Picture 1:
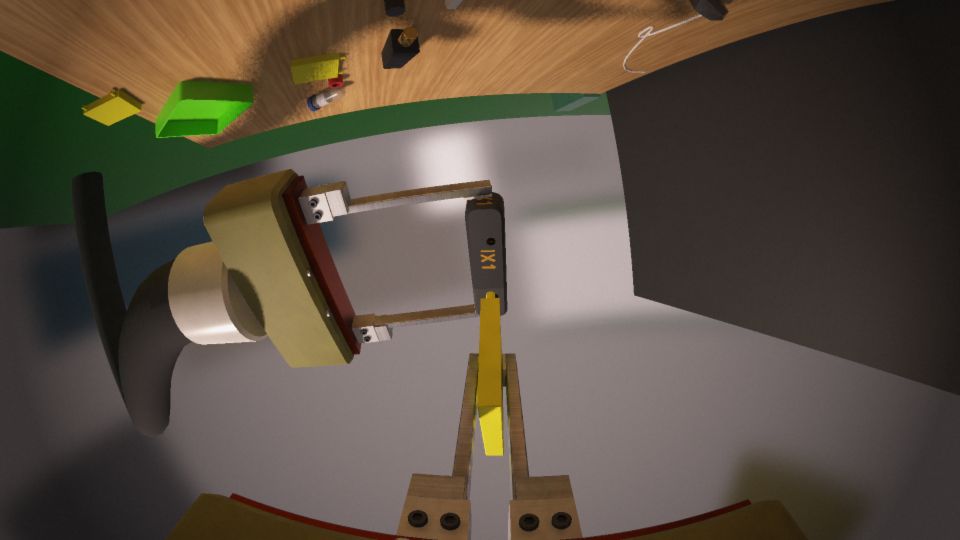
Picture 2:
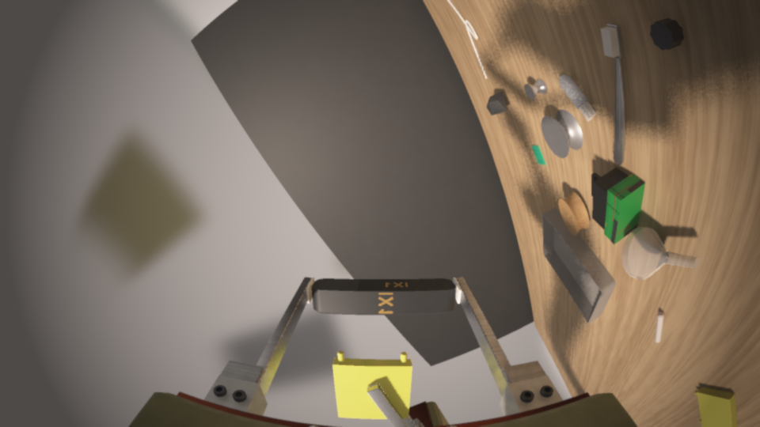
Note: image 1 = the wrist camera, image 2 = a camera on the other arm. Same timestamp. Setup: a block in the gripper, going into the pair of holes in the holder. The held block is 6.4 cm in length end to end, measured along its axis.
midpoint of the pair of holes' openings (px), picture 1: [492, 270]
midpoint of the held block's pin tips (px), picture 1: [492, 322]
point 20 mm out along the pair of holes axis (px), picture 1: [492, 294]
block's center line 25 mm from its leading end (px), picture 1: [492, 360]
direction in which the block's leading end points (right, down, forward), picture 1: [0.01, -0.63, 0.78]
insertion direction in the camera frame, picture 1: [0.02, -0.63, 0.78]
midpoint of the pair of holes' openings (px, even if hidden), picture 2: [382, 307]
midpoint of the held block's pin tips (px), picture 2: [372, 352]
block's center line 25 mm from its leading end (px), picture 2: [372, 380]
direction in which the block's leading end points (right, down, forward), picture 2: [0.01, -1.00, -0.09]
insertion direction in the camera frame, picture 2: [0.00, -1.00, -0.08]
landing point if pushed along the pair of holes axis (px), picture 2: [371, 307]
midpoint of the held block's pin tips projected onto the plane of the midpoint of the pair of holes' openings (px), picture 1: [493, 279]
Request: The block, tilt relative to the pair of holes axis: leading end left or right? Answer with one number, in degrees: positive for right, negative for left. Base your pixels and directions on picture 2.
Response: 0
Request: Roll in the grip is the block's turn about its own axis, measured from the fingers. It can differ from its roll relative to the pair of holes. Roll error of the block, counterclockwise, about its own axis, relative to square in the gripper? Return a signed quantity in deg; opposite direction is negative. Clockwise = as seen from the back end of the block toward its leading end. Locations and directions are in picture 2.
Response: 3
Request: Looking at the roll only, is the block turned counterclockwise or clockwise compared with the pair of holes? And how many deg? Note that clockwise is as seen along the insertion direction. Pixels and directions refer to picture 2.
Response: 0°
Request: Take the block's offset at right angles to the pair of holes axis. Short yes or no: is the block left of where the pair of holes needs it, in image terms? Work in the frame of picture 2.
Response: Yes
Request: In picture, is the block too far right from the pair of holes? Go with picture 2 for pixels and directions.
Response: No
